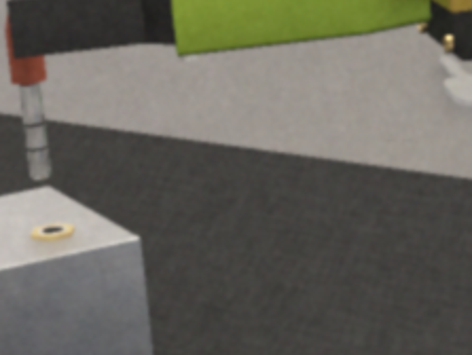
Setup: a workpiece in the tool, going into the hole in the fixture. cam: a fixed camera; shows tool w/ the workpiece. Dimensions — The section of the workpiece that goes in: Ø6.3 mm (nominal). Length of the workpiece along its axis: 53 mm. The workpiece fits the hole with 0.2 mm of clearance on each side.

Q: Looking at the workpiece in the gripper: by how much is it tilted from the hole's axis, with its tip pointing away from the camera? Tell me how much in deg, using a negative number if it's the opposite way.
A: 0
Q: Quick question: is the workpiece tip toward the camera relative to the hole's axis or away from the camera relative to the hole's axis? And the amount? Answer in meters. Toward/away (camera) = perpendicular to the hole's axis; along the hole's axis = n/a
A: Hard to tell from this view: somewhere between 0.002 m toward and 0.008 m away. A closer look or another angle would help.
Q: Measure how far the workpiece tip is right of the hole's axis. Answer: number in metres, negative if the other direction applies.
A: -0.002
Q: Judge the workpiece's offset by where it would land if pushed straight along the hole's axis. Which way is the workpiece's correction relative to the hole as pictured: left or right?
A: Right
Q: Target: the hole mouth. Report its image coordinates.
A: (52, 230)
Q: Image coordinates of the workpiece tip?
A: (40, 177)
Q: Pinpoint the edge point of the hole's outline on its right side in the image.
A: (63, 228)
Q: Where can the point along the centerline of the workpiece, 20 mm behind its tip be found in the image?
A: (33, 113)
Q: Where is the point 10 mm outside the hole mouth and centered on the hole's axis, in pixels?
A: (48, 198)
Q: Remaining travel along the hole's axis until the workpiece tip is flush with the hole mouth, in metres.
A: 0.017 m
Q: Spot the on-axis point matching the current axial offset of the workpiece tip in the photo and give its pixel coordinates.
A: (45, 177)
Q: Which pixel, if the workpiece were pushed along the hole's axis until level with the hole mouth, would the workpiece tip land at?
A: (47, 230)
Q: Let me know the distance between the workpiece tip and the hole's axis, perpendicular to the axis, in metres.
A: 0.002
